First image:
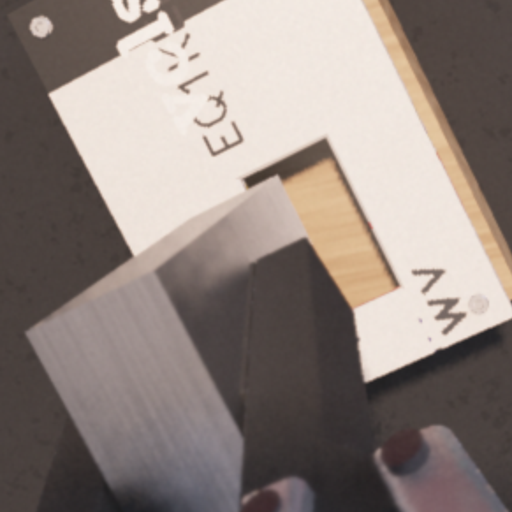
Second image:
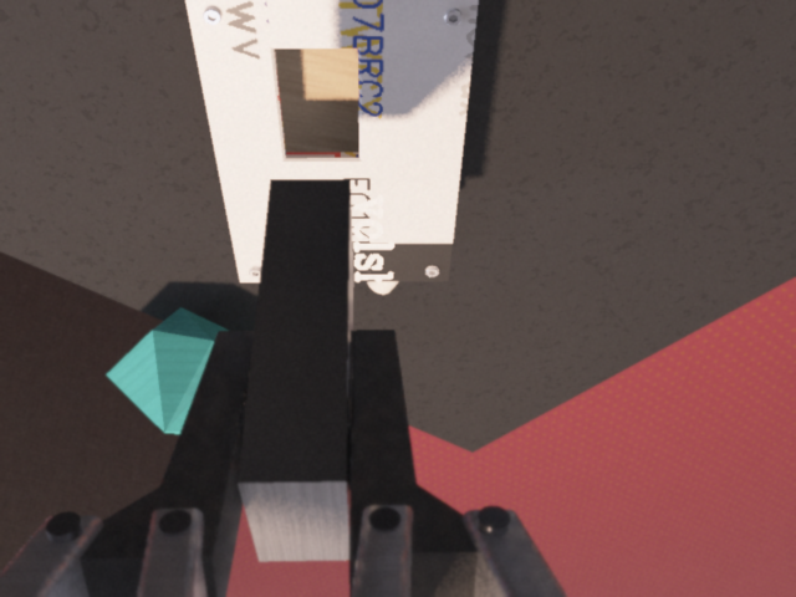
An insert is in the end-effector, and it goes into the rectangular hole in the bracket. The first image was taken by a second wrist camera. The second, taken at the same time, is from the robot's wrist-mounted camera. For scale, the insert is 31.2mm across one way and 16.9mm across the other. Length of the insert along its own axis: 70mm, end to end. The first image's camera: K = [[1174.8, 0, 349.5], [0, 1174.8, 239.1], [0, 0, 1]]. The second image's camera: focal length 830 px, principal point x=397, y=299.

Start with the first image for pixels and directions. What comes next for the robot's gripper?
It's lined up and straight, so push it straight in.
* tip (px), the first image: x=275, y=278
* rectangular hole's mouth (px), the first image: x=320, y=234
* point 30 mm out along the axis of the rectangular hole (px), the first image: x=293, y=267
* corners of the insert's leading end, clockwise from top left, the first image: x=190, y=217, x=277, y=174, x=361, y=339, x=274, y=378
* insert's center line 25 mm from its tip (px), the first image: x=243, y=317
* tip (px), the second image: x=314, y=231
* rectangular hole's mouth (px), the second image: x=319, y=108
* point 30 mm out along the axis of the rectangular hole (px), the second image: x=314, y=189
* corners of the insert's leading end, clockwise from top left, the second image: x=270, y=179, x=350, y=179, x=353, y=276, x=282, y=276
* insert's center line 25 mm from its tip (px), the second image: x=309, y=318
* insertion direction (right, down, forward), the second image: [-0.03, -0.78, 0.63]
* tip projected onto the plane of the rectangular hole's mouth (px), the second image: x=320, y=111
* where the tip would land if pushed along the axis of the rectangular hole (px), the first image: x=316, y=230
